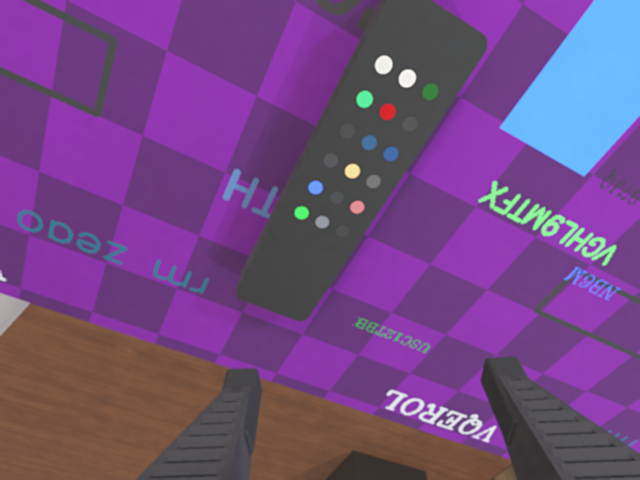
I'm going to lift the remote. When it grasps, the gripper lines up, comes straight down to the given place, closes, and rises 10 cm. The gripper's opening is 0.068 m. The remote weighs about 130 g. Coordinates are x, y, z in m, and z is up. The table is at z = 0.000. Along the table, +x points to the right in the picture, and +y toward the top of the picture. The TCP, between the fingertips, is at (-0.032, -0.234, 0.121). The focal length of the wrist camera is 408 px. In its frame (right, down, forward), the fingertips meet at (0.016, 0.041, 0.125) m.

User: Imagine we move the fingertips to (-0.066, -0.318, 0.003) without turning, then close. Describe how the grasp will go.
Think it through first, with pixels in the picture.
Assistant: Open fingertips: (240, 319) and (343, 314)
Their height above the table: 0.003 m
Way in: clear.
Between the pads: nothing. They close 0.007 m to the side of it.
Answer: The fingers miss it, and close on air.
